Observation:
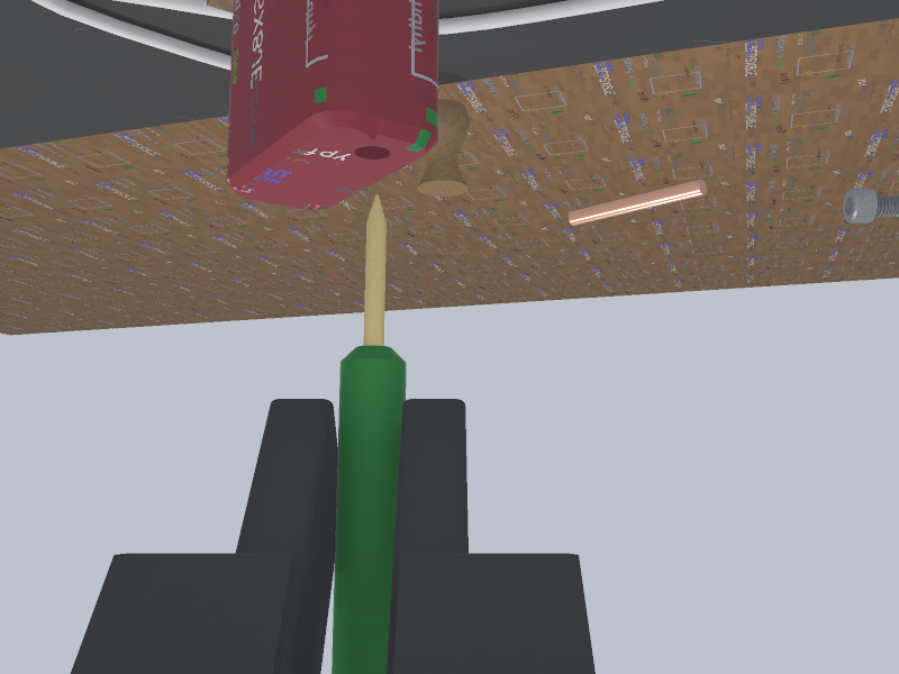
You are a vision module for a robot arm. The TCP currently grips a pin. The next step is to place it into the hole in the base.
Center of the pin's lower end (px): (377, 194)
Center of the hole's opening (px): (372, 152)
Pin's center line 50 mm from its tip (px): (368, 564)
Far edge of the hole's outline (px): (372, 159)
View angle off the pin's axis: 72°
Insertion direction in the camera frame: [0.00, -0.99, 0.16]
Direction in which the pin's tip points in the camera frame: [0.01, -0.99, 0.16]
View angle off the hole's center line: 69°
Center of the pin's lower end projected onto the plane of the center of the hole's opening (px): (377, 152)
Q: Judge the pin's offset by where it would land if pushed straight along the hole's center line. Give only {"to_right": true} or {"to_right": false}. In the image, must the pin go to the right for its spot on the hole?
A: {"to_right": false}
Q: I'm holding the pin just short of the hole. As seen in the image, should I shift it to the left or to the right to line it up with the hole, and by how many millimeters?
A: To the left, 0.7 mm
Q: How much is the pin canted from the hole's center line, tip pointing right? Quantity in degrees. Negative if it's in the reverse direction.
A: 0
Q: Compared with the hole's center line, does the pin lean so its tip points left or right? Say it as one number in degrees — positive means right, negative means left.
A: 0
